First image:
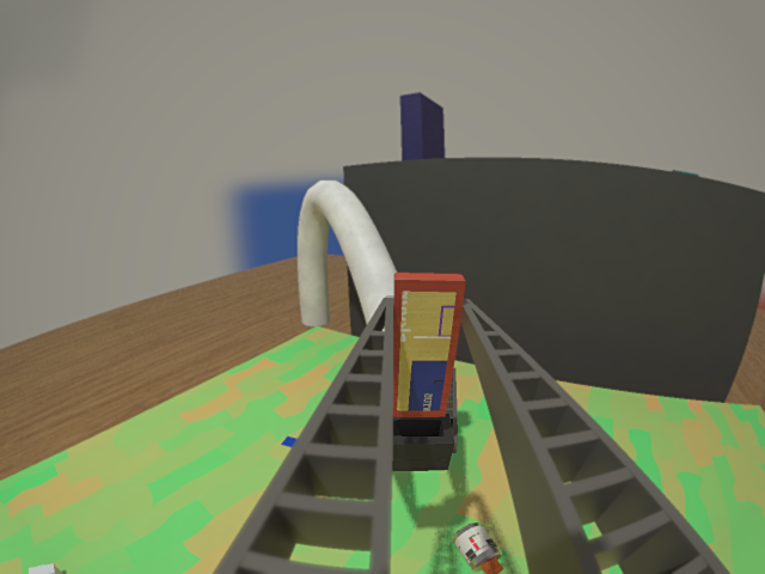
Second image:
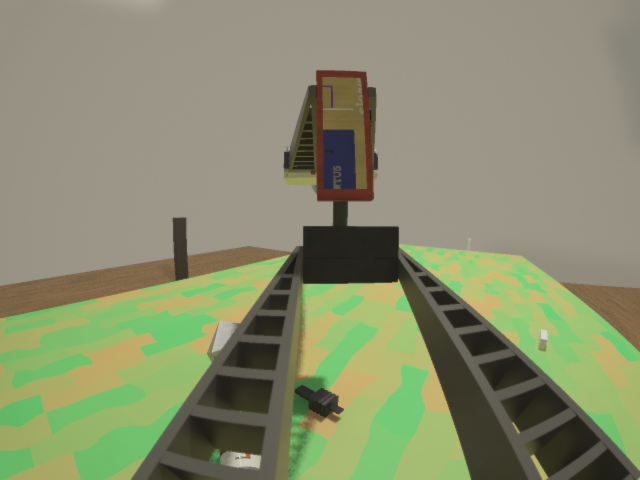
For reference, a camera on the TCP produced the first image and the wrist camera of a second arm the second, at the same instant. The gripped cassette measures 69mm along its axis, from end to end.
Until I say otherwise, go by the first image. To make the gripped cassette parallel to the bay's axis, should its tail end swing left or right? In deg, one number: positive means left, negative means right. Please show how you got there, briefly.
Tip at [417, 413]
50 mm back along its center line: [426, 321]
If it were straight, that would be at [425, 321]
The difference has a component of 0.8 px right
At about 2.58 px/mm, that's 0.8 / 2.58 = 0.3 mm
Its tail end leans asin(0.3 / 50) = 0° that way
So: 0
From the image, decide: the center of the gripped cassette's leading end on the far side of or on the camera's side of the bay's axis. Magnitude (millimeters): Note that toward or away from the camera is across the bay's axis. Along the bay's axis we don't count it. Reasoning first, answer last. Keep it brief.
The first image: tip at [417, 413], bay at [412, 428]
The second image: tip at [344, 200], bay at [349, 226]
Let g be the gap along the axis, d the offset away from the first image's camera, and s the offset to the right in the first image
s ≈ 1.8 mm
In the first image it looks 7.2 mm out along the axis: 0.67 g + 0.74 d - 0.01 s = 7.2
In the second image it looks 11.8 mm out along the axis: 1.0 g + 0.03 d = 11.8
Solving: g = 11.8 mm, d = -1.0 mm
So: Camera's side, 1.0 mm
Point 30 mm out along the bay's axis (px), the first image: [416, 382]
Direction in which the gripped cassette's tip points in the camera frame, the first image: [-0.01, 0.93, 0.37]
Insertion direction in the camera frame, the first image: [0.00, 0.93, 0.37]
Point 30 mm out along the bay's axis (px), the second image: [348, 161]
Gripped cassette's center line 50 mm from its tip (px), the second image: [342, 102]
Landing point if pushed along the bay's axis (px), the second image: [345, 226]
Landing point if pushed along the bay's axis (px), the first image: [415, 429]
